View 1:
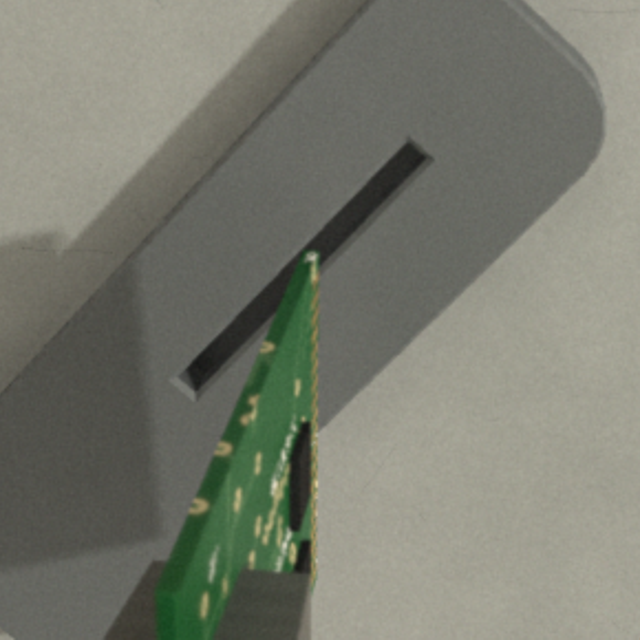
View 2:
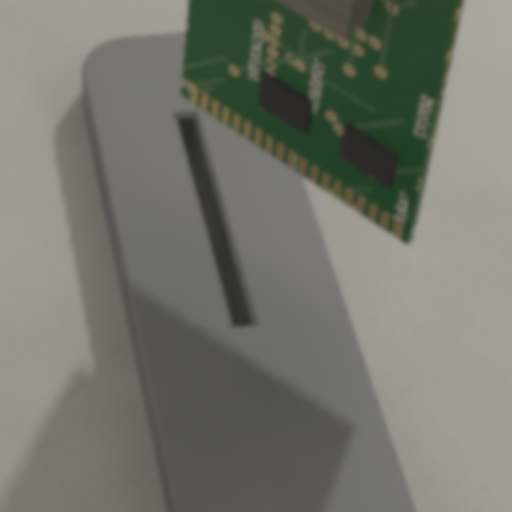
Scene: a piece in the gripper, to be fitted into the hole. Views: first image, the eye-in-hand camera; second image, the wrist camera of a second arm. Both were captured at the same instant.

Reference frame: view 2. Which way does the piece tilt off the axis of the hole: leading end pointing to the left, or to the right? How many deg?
left, 2°

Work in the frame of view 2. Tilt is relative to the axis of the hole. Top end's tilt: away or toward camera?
toward

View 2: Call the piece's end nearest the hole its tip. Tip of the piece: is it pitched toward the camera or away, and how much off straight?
Away, 3°

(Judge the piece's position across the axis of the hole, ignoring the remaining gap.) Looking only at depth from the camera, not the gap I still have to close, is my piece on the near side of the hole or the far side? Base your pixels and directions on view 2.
It's on the near side.

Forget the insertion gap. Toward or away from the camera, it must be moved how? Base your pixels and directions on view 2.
Away from the camera

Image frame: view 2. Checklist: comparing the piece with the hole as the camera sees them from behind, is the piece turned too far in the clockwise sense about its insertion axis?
No

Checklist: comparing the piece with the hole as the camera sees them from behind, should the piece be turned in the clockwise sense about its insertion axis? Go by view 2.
Yes

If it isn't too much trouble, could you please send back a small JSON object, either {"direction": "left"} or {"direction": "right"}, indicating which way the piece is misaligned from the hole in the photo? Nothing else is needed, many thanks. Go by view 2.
{"direction": "right"}

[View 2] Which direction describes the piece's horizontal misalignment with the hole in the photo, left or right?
Right

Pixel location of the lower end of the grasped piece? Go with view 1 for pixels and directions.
[310, 419]

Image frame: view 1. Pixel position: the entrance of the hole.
[297, 273]

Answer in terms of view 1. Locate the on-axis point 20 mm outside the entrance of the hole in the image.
[267, 345]

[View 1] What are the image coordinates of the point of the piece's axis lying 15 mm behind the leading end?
[284, 499]

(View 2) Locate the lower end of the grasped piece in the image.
[291, 164]

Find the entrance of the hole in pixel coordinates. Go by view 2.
[212, 212]

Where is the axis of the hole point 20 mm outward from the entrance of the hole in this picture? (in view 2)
[218, 121]

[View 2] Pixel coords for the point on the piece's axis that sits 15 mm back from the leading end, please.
[301, 96]

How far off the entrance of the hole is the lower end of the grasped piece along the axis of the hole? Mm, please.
15.4 mm

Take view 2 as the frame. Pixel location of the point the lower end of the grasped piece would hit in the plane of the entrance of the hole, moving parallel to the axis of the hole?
[284, 234]

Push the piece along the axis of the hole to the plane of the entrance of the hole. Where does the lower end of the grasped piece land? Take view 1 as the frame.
[329, 357]
